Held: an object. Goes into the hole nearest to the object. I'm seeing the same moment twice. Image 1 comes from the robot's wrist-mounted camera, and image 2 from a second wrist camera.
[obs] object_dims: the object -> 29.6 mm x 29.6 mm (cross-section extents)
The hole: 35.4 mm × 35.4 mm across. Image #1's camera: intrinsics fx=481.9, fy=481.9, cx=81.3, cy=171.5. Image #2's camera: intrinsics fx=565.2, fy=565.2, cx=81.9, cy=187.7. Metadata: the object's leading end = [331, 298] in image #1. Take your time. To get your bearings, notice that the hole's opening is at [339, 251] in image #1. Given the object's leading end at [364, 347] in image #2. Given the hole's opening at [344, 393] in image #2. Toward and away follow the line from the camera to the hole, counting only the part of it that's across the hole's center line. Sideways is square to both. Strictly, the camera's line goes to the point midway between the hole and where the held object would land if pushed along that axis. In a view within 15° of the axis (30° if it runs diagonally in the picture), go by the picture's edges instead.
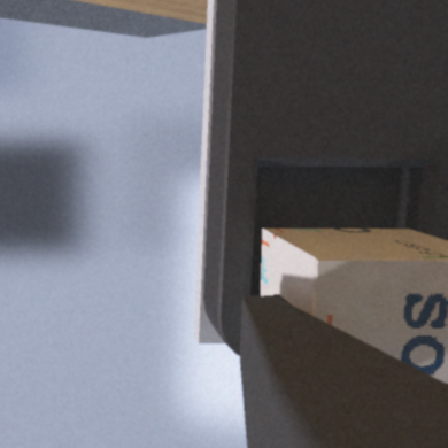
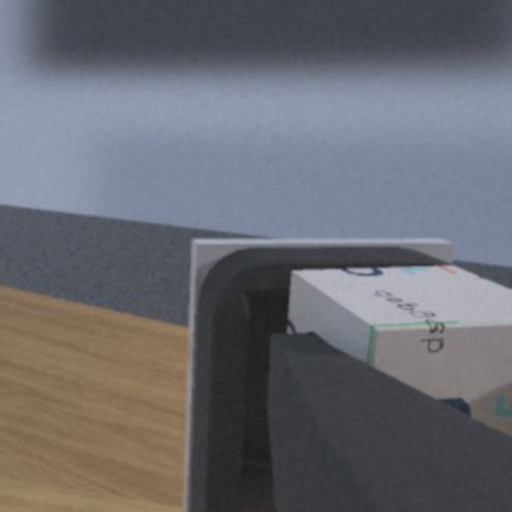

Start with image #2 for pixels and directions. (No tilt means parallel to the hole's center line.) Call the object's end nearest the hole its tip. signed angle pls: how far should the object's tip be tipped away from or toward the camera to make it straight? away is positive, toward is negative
+4°
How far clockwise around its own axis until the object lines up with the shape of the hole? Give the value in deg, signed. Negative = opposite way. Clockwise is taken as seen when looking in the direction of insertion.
0
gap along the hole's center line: 1.7 mm
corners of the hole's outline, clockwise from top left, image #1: [261, 167], [430, 168], [413, 331], [251, 333]
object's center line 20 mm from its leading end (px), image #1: [391, 340]
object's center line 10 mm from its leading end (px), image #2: [401, 375]
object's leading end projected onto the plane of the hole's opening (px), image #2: [359, 343]
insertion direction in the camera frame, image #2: [-0.05, -0.13, 0.99]
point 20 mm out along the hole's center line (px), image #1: [408, 287]
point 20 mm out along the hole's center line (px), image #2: [413, 460]
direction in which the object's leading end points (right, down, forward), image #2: [-0.11, -0.18, 0.98]
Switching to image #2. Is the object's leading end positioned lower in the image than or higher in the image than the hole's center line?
higher
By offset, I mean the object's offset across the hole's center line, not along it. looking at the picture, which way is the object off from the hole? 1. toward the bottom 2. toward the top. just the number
2
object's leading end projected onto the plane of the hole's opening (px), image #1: [326, 295]
